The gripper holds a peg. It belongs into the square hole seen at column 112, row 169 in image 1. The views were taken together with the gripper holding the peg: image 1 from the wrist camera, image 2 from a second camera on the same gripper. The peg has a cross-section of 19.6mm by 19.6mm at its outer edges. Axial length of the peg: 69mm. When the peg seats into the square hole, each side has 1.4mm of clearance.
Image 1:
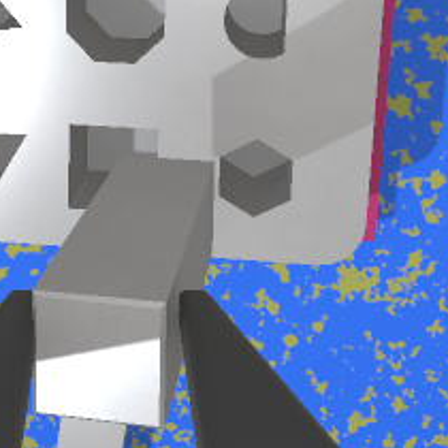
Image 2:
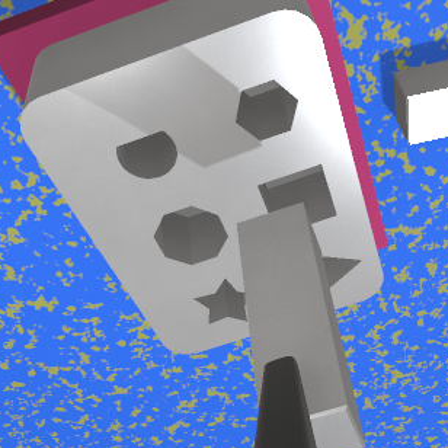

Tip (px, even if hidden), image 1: (167, 202)
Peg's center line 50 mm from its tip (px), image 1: (122, 304)
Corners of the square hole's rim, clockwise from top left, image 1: (69, 124), (158, 129), (156, 214), (68, 208)
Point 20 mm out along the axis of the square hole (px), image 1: (100, 198)
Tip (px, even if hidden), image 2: (279, 235)
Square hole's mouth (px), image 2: (298, 200)
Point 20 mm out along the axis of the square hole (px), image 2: (307, 237)
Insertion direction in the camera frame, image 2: [-0.15, -0.72, 0.67]
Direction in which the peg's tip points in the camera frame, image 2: [-0.14, -0.77, 0.62]
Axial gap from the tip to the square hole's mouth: 36 mm
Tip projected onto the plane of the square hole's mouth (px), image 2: (265, 167)
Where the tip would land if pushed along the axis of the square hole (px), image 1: (180, 148)

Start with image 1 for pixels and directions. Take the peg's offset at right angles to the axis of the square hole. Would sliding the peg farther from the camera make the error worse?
No

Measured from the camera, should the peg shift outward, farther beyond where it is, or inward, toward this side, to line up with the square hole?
Outward

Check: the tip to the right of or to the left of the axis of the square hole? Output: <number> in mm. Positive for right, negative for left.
14

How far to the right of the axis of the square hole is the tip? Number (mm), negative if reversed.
14

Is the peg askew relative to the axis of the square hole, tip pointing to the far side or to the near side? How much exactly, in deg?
Far side, 1°
